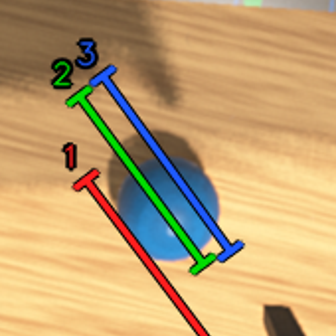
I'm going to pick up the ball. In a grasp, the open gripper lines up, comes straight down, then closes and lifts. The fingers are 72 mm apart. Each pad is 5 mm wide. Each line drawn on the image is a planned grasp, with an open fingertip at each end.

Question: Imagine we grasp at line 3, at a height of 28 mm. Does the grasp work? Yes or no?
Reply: No
